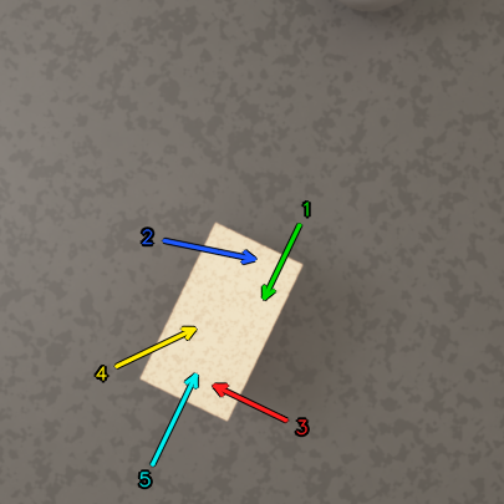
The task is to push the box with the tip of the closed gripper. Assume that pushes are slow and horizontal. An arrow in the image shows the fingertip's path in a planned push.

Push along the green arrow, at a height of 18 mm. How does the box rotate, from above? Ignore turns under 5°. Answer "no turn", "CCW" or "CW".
CW

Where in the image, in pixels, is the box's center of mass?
(224, 316)

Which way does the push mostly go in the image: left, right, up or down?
down

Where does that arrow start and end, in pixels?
From (299, 225) to (264, 297)
